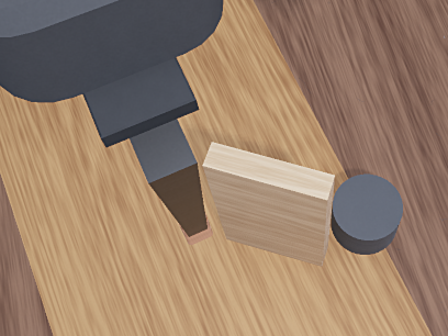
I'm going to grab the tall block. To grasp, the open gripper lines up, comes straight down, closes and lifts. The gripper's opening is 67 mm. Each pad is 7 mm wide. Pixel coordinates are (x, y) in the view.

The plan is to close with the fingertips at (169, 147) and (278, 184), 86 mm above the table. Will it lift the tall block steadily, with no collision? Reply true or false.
false
